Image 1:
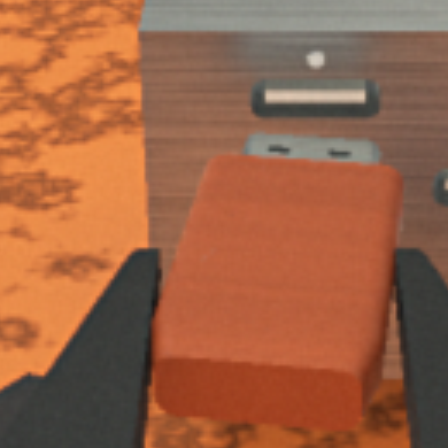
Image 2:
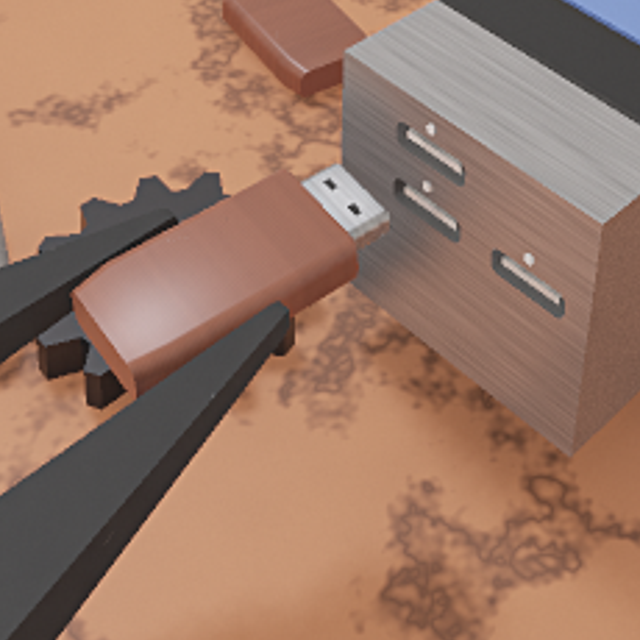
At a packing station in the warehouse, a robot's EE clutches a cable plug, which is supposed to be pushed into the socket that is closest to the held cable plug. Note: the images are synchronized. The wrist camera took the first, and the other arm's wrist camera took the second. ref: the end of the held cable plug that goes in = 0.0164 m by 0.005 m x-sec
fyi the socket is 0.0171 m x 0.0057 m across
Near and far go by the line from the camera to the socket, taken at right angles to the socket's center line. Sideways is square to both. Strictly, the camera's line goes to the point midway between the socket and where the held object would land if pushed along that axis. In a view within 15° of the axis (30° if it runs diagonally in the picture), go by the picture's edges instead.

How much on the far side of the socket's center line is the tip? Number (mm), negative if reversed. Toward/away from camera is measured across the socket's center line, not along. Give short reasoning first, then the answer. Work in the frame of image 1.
Image 1: tip at (312, 153), socket at (315, 99)
Image 2: tip at (362, 196), socket at (430, 153)
Let g be the gap along the axis, d the offset away from image 1's camera, and s the offset to the right in image 1
s ≈ -0.7 mm
In image 1 it looks 6.5 mm out along the axis: 0.41 g + 0.91 d = 6.5
In image 2 it looks 12.9 mm out along the axis: 0.84 g + 0.41 d - 0.36 s = 12.9
Solving: g = 14.8 mm, d = 0.5 mm
=> 0.5
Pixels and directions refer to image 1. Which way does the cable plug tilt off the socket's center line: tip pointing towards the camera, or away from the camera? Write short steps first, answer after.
Tip at (312, 153)
30 mm back along its center line: (278, 299)
If it were straight, that would be at (319, 281)
The difference has a component of 17.2 px away from the camera
At about 8.15 px/mm, that's 17.2 / 8.15 = 2.1 mm
Its rear end leans asin(2.1 / 30) = 4° that way, so its tip points towards the camera
=> Towards
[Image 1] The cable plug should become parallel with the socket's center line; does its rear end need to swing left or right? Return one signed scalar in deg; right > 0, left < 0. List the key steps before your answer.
Tip at (312, 153)
30 mm back along its center line: (278, 299)
If it were straight, that would be at (319, 281)
The difference has a component of 41.2 px left
At about 9.58 px/mm, that's 41.2 / 9.58 = 4.3 mm
Its rear end leans asin(4.3 / 30) = 8° that way, so its tip points right
=> 8
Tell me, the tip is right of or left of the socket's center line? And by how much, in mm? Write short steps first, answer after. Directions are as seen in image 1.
Tip at (312, 153), socket at (315, 99)
Gap along the axis ≈ 14.9 mm
Pushed straight in, it lands at (310, 102)
Its miss has a component of 5.6 px left
Scale that way ≈ 7.65 px/mm
Offset = 5.6 / 7.65 = 0.7 mm
=> Left, 0.7 mm
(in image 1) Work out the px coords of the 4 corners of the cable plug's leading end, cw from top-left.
(246, 131), (380, 140), (379, 175), (246, 166)
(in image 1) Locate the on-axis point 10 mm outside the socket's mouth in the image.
(317, 132)
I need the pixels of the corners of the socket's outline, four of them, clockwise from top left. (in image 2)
(397, 117), (466, 165), (464, 190), (395, 142)
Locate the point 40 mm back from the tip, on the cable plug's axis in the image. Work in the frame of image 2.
(137, 325)
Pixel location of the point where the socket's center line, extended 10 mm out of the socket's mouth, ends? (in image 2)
(387, 182)
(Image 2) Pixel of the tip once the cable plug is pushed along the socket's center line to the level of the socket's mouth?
(427, 153)
